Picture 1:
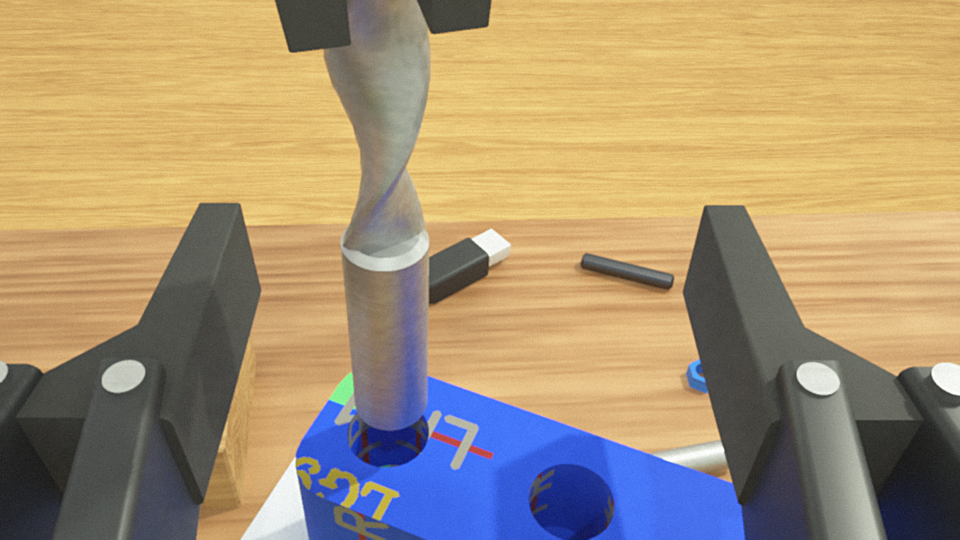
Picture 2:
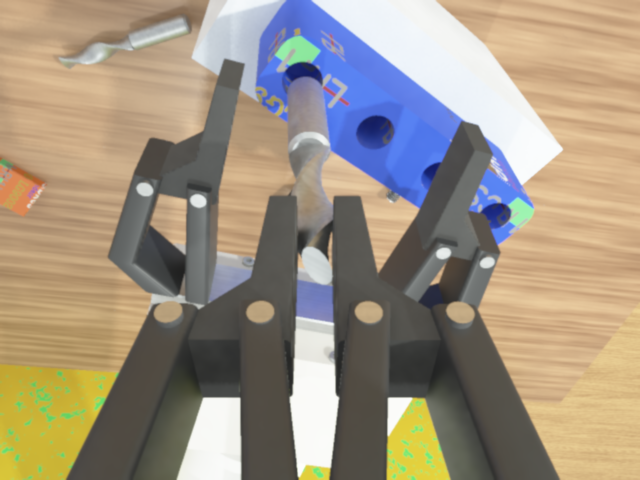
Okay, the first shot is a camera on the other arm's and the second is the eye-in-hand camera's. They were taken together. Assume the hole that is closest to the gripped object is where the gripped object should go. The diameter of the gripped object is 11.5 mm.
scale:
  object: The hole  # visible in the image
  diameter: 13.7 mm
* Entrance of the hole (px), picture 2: [302, 81]
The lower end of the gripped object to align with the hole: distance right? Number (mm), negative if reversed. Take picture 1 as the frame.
-1
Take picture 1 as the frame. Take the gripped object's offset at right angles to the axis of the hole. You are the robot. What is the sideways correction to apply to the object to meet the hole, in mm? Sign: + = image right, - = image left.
-1 mm
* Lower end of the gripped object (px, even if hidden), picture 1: [391, 404]
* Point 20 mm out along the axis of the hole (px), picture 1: [384, 354]
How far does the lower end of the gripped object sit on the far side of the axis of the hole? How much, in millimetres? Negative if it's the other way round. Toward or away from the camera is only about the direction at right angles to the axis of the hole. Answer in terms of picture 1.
0
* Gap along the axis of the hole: 8 mm
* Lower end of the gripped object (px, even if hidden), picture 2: [305, 92]
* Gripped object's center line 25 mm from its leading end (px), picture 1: [387, 296]
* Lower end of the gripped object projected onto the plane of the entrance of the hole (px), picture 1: [392, 432]
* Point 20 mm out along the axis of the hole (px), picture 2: [304, 109]
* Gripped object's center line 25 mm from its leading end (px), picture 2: [307, 131]
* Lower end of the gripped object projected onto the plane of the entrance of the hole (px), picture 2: [304, 82]
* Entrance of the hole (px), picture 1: [388, 432]
